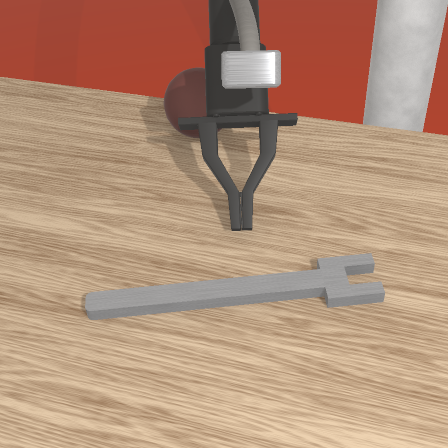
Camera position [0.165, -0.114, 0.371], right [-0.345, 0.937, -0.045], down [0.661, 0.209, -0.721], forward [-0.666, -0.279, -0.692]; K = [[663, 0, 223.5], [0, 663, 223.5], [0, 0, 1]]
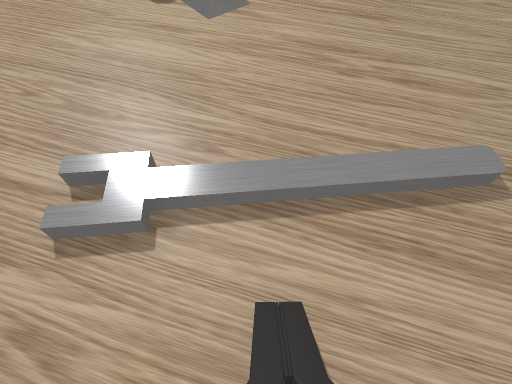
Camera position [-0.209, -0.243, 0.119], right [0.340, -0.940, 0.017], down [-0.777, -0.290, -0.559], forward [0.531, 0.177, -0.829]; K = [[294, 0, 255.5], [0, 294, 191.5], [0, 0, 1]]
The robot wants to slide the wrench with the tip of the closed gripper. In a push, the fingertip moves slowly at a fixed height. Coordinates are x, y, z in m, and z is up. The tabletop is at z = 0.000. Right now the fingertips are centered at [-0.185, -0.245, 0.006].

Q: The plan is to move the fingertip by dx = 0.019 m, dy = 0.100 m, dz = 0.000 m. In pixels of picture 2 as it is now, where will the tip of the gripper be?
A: [80, 195]

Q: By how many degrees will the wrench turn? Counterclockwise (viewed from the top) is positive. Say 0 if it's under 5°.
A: -9

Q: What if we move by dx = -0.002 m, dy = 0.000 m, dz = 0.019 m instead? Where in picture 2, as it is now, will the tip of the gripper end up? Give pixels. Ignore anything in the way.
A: [280, 314]

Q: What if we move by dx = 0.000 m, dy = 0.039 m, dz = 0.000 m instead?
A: [179, 281]
